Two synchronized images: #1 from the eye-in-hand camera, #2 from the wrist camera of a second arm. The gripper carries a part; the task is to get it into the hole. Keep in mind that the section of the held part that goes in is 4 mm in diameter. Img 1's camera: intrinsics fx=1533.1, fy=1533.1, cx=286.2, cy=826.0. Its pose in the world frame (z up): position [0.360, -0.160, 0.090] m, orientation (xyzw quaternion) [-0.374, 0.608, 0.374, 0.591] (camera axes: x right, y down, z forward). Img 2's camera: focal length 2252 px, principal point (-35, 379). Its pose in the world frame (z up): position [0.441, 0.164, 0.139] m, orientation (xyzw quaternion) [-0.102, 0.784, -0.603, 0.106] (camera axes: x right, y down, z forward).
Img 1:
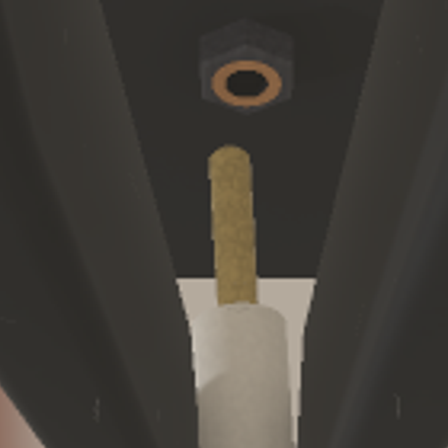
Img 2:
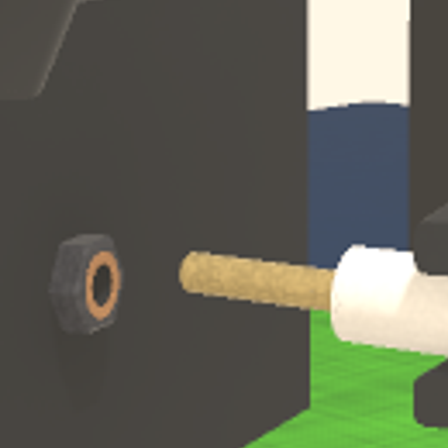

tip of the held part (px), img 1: (229, 154)
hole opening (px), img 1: (246, 83)
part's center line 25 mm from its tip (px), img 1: (242, 394)
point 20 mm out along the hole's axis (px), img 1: (249, 266)
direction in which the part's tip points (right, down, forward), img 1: [-0.06, -0.99, 0.15]
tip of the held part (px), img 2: (185, 271)
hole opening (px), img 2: (102, 284)
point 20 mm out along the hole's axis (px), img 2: (282, 300)
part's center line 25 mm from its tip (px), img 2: (419, 302)
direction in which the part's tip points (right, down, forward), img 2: [-0.83, -0.15, 0.54]
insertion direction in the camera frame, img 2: [-0.84, -0.10, 0.53]
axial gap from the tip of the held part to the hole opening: 9 mm
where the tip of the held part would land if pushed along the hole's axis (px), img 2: (108, 264)
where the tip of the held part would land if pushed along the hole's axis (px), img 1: (228, 74)

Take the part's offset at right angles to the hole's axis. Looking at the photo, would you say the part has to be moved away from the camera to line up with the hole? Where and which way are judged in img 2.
No

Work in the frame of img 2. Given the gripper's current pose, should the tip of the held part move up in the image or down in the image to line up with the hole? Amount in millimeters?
down, 2 mm

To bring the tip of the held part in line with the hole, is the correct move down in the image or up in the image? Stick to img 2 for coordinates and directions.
down

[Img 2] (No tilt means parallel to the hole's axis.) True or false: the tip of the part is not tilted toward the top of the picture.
False

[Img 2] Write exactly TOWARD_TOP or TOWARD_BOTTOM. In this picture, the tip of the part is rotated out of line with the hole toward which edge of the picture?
TOWARD_TOP

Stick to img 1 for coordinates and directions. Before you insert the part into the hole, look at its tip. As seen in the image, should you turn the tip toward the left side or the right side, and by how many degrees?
The right side, 2.4 degrees

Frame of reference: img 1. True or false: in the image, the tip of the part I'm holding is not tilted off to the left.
False

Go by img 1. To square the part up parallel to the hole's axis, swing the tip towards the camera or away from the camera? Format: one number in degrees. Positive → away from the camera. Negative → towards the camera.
1.9

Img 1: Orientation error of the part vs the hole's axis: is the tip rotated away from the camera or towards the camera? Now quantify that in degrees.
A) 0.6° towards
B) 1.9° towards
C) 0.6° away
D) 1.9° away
B
